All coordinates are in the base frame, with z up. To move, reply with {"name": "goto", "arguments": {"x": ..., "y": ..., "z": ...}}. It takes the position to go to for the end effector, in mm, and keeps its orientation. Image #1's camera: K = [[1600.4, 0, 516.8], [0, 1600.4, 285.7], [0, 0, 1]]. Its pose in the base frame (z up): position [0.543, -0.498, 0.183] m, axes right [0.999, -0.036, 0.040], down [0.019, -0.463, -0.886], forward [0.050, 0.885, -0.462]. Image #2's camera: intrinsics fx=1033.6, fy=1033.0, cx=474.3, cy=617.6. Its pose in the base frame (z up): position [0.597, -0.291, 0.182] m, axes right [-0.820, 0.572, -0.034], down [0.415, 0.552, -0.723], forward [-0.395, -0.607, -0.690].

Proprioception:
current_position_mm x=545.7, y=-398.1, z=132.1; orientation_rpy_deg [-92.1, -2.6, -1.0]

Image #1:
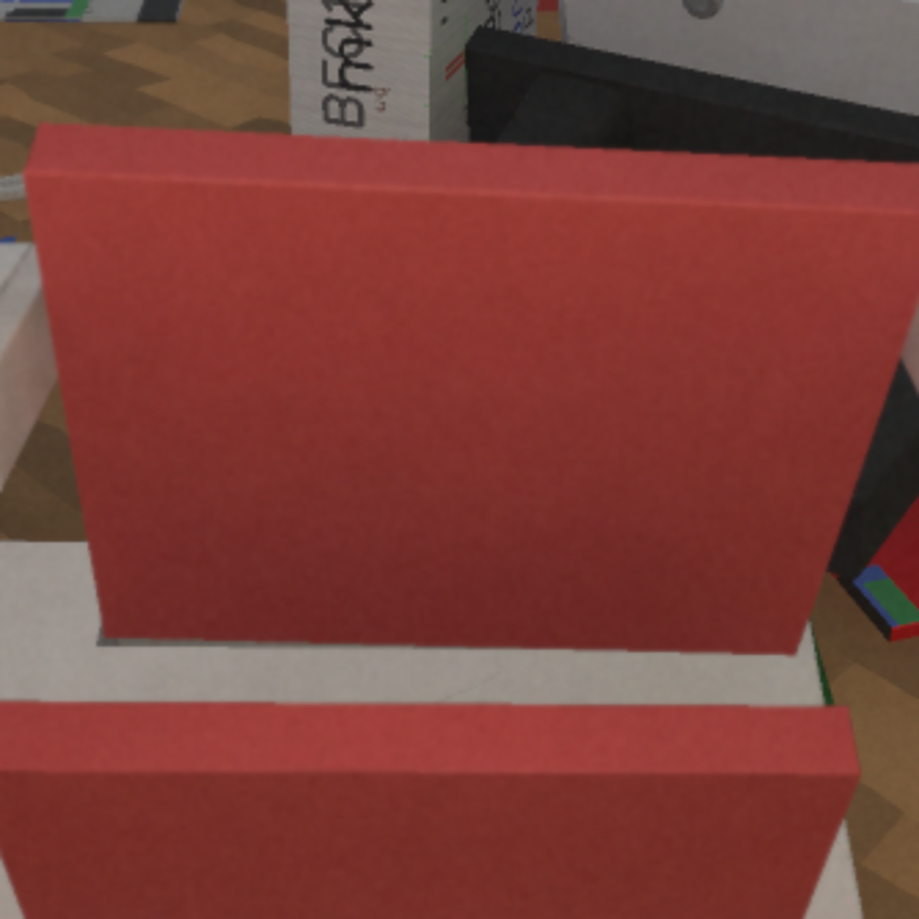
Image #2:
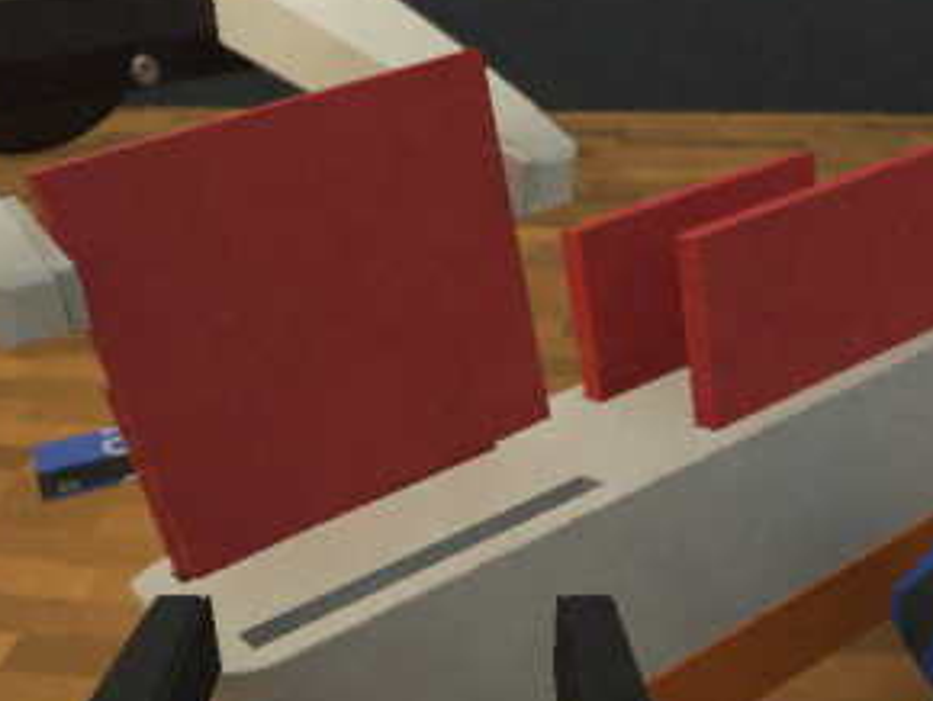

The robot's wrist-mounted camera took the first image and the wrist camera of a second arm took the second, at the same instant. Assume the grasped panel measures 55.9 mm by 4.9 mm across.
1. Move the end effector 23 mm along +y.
{"name": "goto", "arguments": {"x": 545.7, "y": -375.1, "z": 132.1}}
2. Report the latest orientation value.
[-92.1, -2.6, -1.0]
